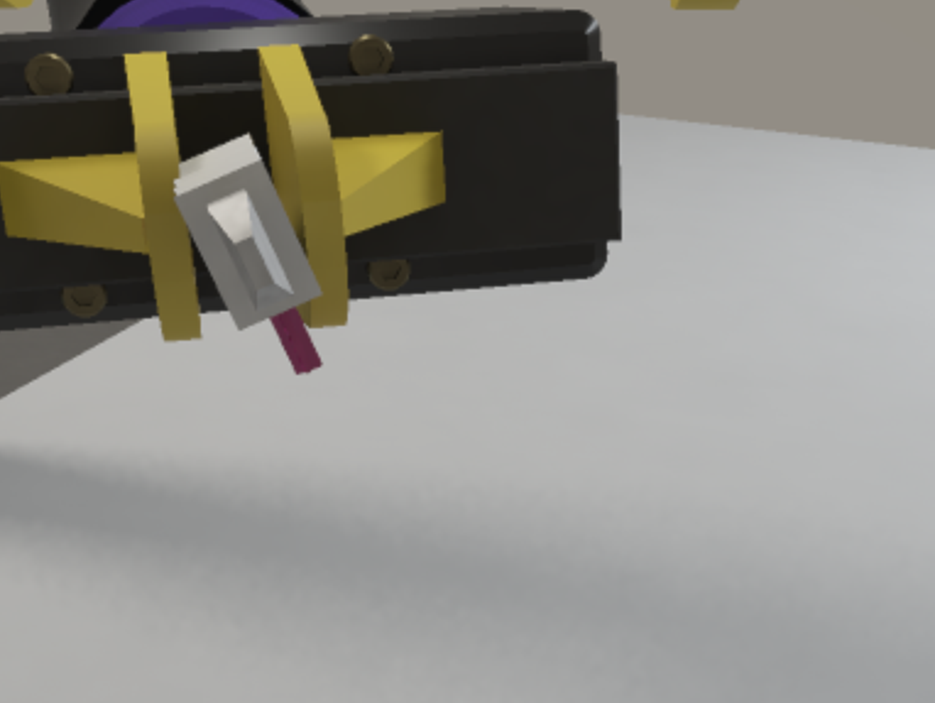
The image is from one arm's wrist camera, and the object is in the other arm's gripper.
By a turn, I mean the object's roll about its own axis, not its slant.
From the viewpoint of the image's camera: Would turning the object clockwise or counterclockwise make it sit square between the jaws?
clockwise
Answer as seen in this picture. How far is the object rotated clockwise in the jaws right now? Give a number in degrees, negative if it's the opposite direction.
-19
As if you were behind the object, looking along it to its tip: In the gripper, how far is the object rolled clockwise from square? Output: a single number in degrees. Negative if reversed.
+19
